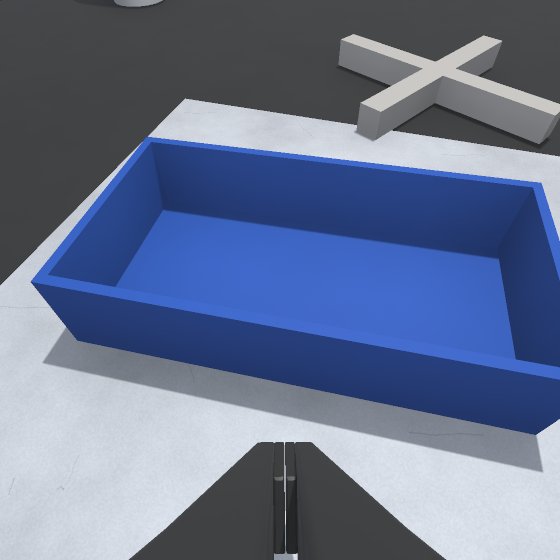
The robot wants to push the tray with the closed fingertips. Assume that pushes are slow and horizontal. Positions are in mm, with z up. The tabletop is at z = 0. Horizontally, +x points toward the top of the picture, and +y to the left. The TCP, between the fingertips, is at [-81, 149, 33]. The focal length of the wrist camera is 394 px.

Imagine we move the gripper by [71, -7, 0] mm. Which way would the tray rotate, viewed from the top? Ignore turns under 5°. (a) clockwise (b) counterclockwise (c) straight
c

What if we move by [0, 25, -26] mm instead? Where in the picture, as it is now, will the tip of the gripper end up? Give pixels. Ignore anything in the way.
[202, 494]

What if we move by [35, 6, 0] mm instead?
[264, 351]
